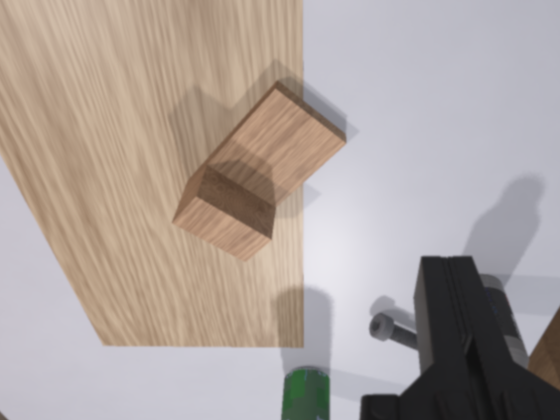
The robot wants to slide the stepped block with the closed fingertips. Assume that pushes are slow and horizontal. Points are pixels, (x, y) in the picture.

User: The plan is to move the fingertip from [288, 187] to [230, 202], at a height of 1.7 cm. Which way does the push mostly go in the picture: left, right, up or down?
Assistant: left

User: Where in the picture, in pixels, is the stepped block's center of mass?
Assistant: [246, 186]

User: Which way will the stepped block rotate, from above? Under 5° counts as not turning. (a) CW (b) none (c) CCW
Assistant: a
